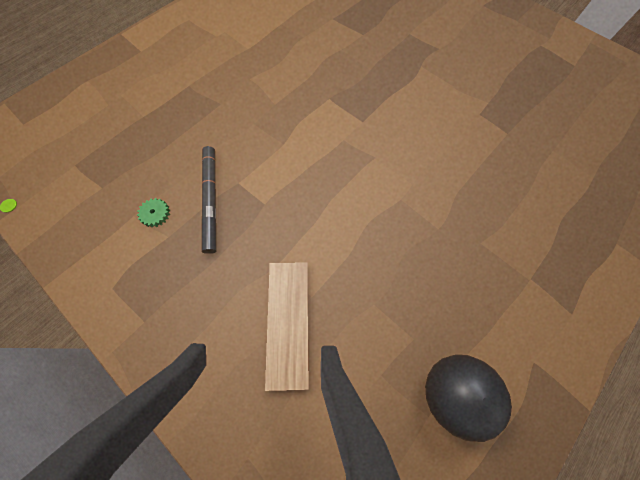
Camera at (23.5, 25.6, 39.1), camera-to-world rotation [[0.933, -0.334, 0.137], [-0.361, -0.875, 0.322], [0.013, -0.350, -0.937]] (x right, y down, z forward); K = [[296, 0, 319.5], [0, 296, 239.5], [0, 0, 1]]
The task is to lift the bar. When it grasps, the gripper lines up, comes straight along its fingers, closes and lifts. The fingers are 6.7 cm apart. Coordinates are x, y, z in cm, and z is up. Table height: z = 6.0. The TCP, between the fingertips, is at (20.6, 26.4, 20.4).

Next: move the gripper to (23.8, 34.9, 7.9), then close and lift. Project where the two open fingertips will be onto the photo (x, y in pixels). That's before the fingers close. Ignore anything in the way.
(256, 263) and (318, 264)

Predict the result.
The fingers miss it, and close on air.

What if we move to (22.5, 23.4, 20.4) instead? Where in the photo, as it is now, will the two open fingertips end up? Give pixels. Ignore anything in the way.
(252, 397) and (371, 399)

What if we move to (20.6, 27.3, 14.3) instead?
(230, 343) and (315, 345)

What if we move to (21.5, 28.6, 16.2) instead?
(231, 321) and (320, 322)

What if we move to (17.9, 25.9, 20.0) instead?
(165, 382) and (281, 384)
